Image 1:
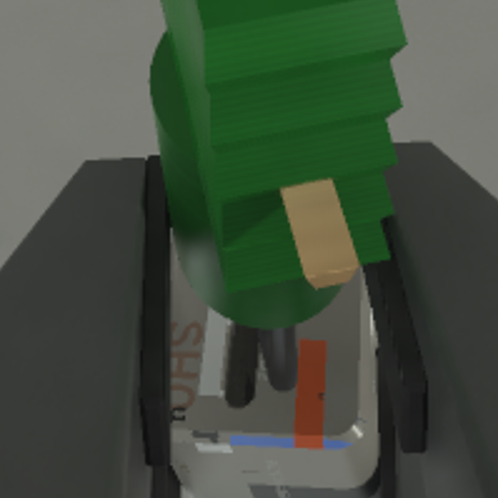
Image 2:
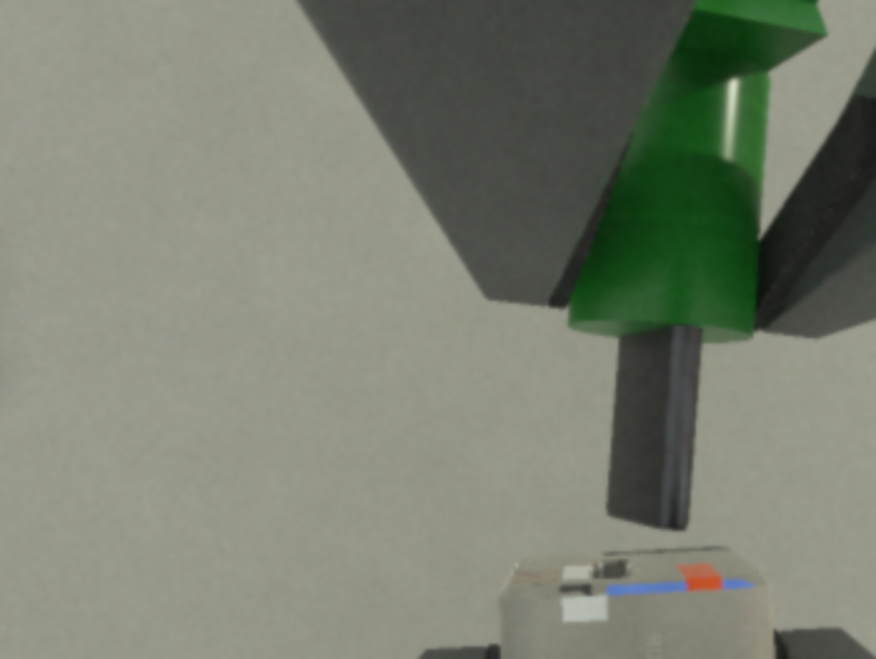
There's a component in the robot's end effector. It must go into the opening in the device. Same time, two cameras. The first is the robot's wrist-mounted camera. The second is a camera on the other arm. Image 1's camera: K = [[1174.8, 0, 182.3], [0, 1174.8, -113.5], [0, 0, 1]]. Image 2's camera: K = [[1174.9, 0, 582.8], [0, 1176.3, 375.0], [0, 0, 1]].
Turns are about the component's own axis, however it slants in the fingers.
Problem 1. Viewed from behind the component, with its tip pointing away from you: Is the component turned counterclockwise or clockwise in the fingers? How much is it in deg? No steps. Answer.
Counterclockwise, 9 degrees
